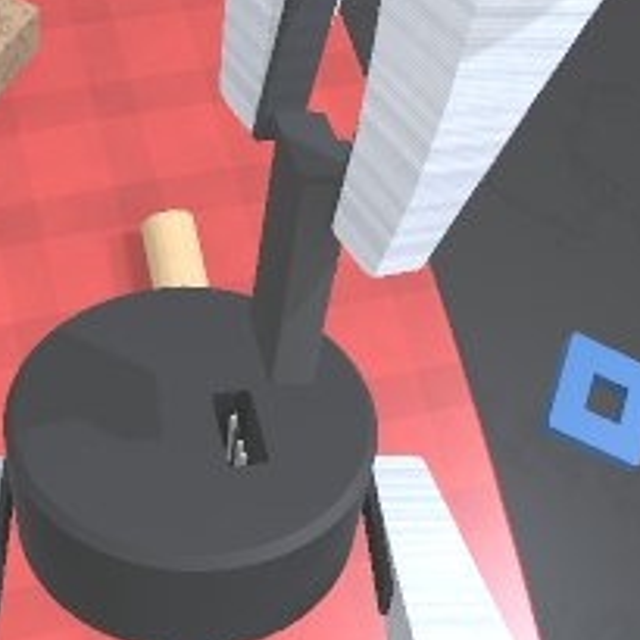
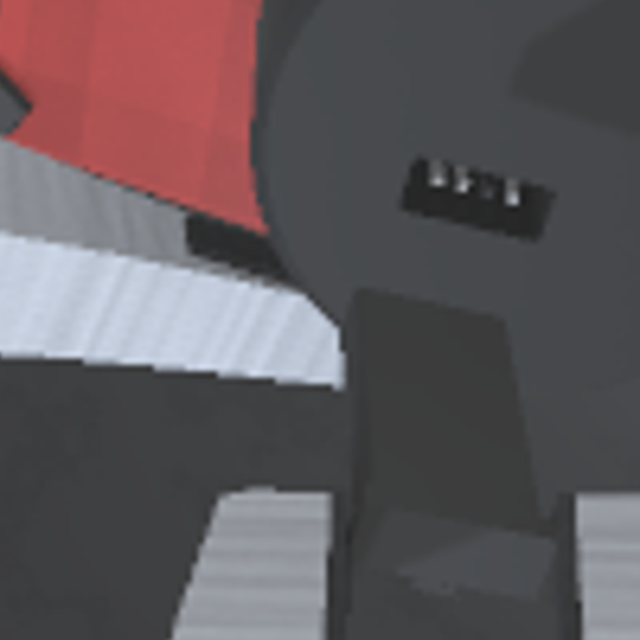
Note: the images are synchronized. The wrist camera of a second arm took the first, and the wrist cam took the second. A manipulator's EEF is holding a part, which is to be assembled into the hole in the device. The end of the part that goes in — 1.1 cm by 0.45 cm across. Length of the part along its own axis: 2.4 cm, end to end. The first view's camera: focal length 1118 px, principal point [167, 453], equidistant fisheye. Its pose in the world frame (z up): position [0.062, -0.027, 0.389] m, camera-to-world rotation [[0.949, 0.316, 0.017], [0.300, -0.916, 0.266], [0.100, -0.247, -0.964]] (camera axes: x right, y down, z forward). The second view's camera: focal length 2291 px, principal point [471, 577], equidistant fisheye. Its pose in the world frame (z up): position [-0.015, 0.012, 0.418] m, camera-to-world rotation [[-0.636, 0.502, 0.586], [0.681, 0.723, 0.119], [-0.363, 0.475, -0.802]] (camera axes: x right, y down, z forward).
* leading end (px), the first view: [279, 349]
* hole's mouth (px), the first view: [239, 427]
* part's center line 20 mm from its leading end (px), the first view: [308, 186]
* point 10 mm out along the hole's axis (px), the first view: [246, 367]
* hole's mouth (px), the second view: [477, 199]
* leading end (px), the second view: [422, 325]
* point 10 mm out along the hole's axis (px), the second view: [485, 264]
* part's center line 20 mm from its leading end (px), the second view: [446, 508]
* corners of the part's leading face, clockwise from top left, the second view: [356, 283], [507, 316], [486, 366], [337, 334]
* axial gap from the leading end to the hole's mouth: 17.0 mm
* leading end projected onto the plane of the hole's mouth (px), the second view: [414, 210]
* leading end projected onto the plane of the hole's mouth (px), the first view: [265, 454]
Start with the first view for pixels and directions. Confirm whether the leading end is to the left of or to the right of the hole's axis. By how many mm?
right, 3.3 mm
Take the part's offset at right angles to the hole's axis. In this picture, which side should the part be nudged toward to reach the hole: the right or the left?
It should be nudged toward the left.
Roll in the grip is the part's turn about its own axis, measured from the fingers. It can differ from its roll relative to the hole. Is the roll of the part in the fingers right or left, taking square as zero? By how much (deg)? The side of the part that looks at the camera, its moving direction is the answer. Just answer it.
left, 17°
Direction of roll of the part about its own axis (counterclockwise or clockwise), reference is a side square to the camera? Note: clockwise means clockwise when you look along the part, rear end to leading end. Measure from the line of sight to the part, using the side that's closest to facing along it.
counterclockwise
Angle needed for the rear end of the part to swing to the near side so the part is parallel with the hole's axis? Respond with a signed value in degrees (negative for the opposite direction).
4
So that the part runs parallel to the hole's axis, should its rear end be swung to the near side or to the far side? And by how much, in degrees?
near side, 4°
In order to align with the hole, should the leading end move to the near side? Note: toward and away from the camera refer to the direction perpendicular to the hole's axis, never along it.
no
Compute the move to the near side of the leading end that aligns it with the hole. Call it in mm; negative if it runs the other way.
-3.6
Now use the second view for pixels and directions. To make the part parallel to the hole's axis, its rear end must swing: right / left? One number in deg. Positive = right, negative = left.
-2
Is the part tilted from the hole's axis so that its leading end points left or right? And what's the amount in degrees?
left, 2°
